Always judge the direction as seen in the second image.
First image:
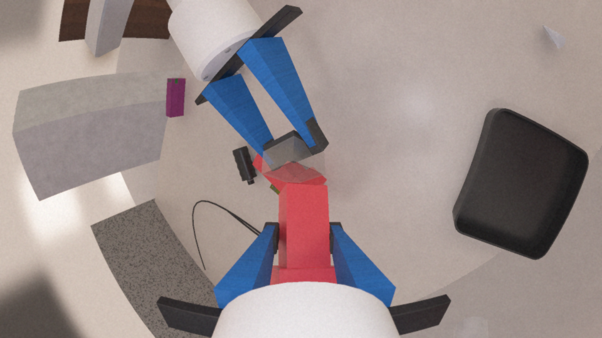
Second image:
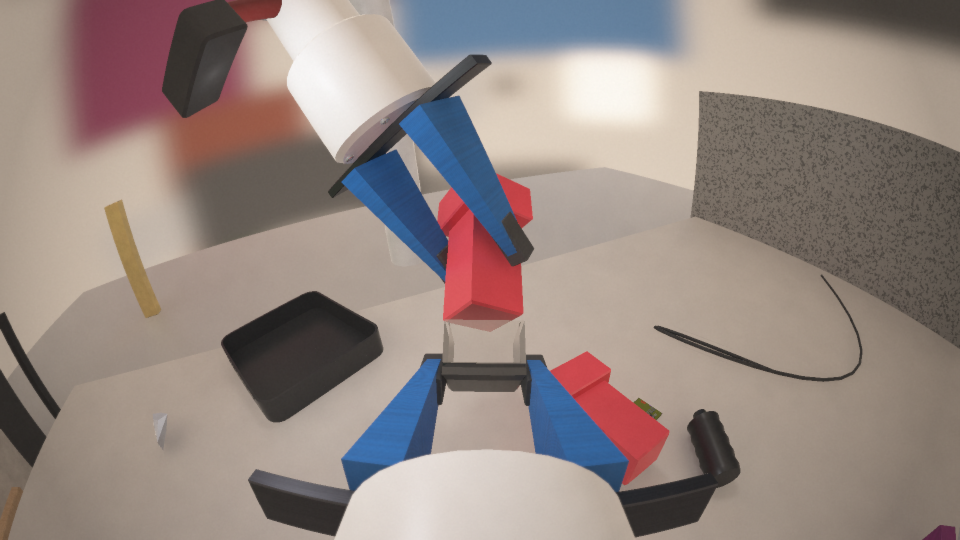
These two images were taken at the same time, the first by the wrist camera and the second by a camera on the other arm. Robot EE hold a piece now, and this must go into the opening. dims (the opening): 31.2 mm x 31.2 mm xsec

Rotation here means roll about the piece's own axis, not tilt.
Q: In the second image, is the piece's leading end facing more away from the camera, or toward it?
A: toward

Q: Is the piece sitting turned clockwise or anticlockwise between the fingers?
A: anticlockwise
